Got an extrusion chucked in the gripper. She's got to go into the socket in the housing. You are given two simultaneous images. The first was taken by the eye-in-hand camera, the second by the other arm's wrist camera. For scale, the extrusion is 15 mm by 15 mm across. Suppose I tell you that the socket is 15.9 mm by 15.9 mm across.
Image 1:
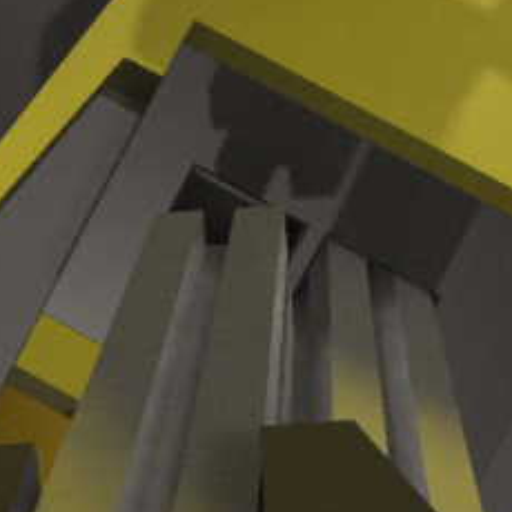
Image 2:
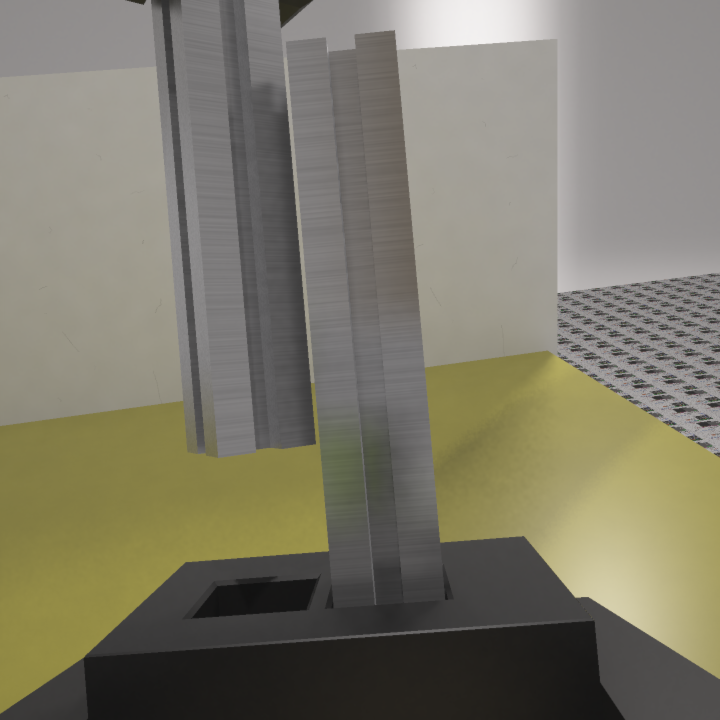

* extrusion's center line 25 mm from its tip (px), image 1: x=209, y=345
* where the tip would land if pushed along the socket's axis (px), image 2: x=261, y=586
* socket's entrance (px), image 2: x=257, y=594
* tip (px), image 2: x=250, y=448
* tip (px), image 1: x=224, y=272
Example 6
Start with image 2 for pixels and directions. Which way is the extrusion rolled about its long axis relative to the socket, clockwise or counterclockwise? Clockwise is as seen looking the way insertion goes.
counterclockwise
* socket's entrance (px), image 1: x=221, y=250
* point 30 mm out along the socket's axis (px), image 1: x=205, y=326
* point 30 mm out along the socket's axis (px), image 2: x=240, y=389
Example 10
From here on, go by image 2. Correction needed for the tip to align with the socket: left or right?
left
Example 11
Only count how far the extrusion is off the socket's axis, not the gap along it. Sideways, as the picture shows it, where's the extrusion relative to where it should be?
Too far right
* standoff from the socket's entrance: 20.9 mm
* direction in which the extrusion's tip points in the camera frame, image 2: [0.09, 1.00, -0.02]
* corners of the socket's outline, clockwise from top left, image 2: x=217, y=581, x=317, y=574, x=304, y=608, x=187, y=617
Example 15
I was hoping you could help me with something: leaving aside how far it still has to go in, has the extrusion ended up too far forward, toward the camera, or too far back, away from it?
back
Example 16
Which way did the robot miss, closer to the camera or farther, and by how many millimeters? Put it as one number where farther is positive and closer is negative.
+3.7 mm
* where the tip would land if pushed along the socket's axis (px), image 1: x=234, y=225
